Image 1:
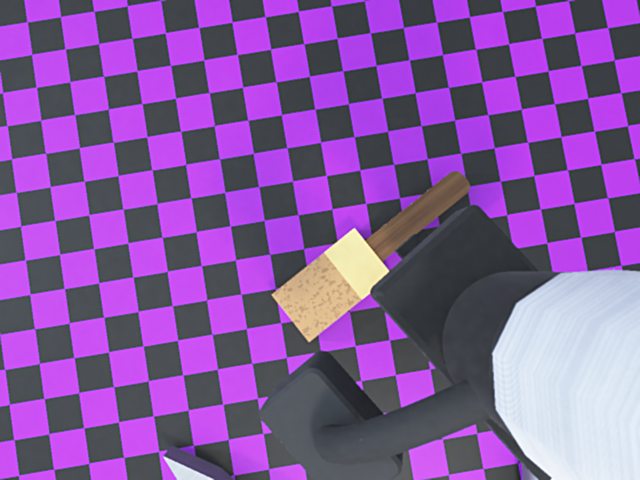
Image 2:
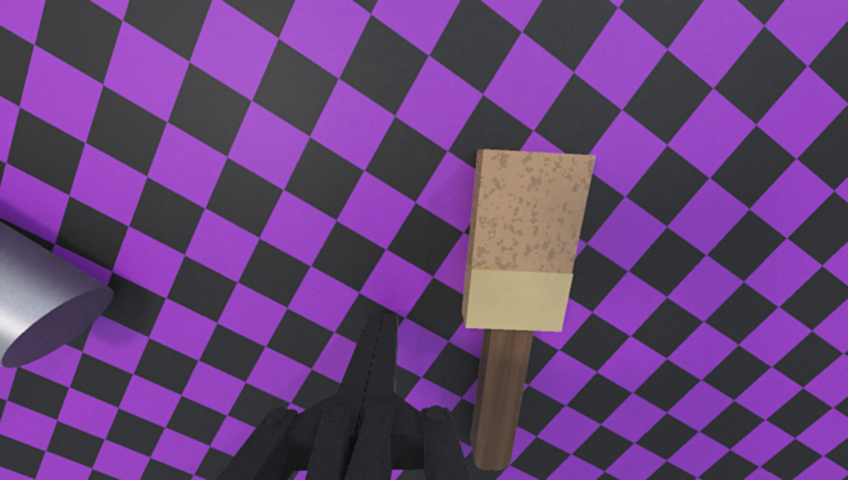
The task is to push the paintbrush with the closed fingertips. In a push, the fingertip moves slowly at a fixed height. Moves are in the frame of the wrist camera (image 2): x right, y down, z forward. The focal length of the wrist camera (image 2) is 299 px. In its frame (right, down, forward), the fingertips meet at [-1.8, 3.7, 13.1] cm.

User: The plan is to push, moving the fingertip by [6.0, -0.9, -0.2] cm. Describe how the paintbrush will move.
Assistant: It slides along with almost no turn.
